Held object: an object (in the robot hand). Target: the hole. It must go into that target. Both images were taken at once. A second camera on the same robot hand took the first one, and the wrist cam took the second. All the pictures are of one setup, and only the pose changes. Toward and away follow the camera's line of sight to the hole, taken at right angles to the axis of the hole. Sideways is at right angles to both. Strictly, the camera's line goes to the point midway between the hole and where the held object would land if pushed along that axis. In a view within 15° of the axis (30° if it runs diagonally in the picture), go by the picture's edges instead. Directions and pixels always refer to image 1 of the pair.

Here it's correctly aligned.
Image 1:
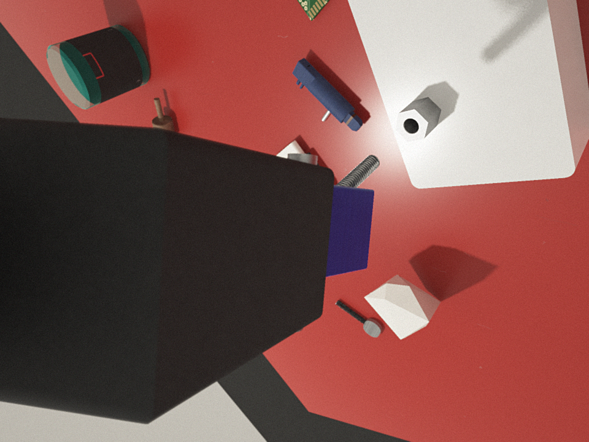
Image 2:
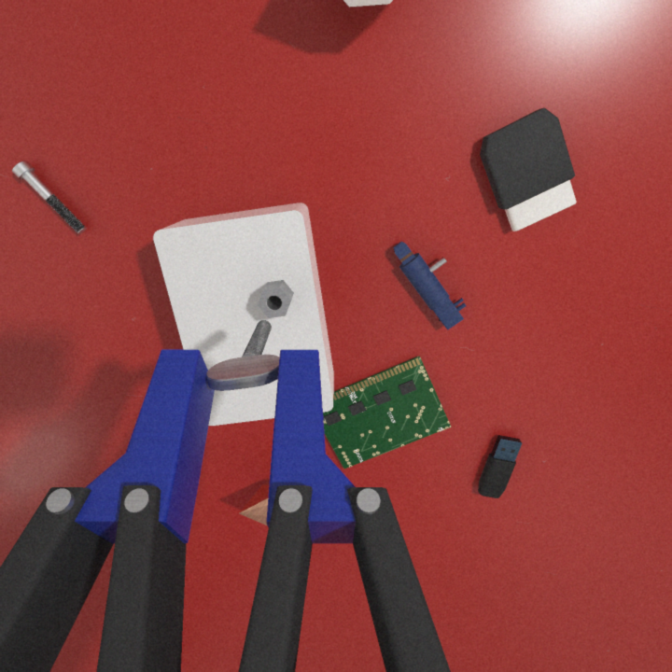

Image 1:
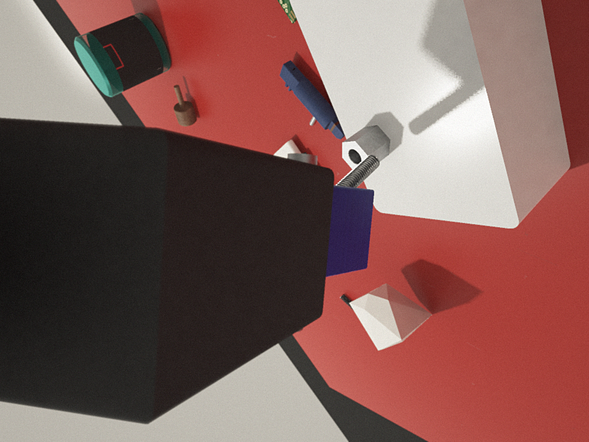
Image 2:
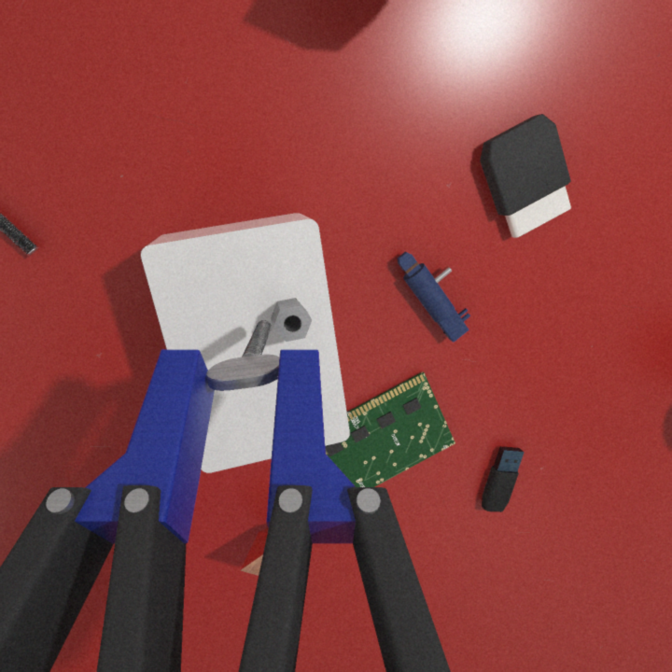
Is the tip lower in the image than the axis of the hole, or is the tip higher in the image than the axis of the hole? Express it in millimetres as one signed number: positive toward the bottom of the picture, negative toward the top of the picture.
5

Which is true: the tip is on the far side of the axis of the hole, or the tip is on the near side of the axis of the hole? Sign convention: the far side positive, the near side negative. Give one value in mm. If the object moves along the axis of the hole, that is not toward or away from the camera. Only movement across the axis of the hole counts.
-8

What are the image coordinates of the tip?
x=373, y=161

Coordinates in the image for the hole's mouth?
x=354, y=156

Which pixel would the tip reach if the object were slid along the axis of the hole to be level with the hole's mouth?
x=375, y=159

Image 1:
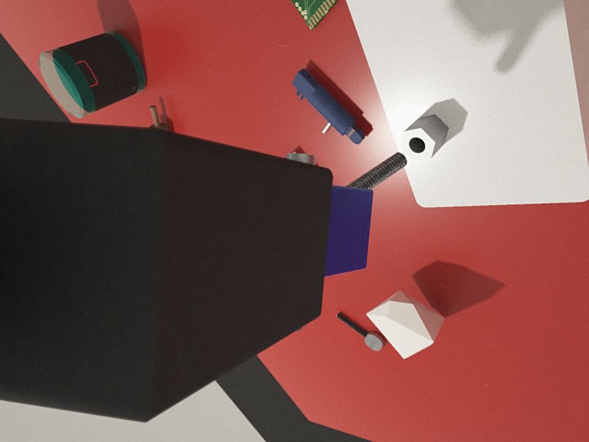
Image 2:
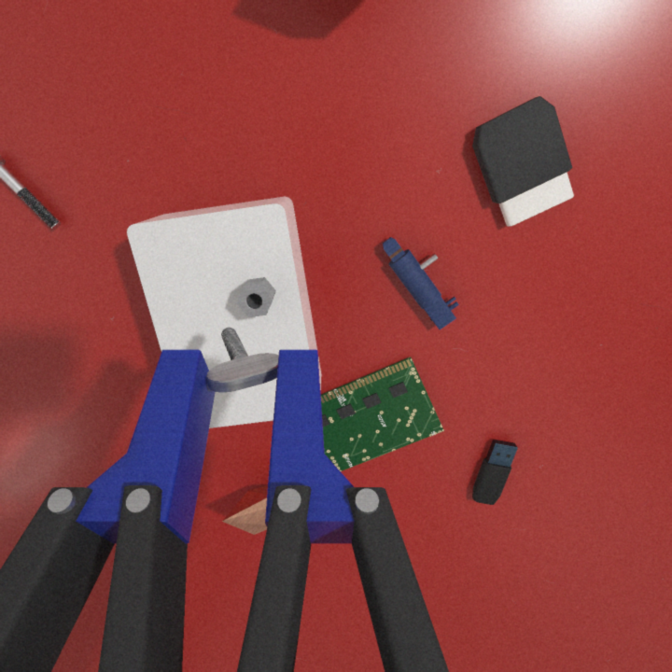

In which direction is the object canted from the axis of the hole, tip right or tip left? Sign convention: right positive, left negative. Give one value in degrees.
9.9

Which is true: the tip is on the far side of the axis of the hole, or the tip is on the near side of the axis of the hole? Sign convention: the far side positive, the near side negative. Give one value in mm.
-8

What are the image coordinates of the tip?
x=401, y=158

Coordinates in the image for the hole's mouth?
x=416, y=145

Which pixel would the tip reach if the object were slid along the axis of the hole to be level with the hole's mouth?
x=429, y=130
